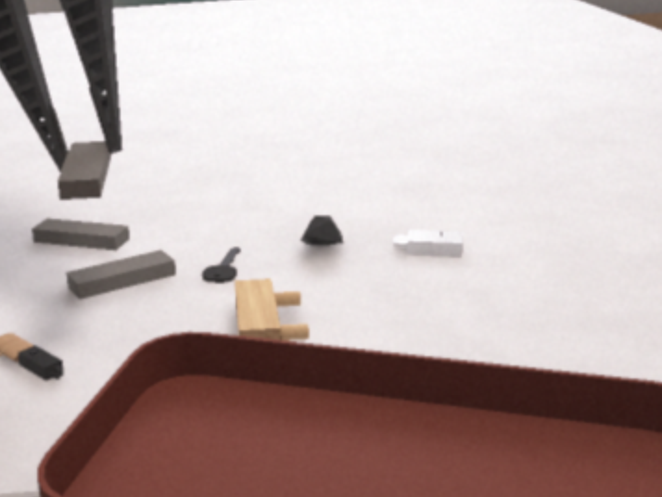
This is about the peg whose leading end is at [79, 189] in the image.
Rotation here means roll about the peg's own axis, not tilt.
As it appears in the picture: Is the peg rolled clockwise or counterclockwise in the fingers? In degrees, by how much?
Clockwise, 20°
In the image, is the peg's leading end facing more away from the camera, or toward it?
Toward
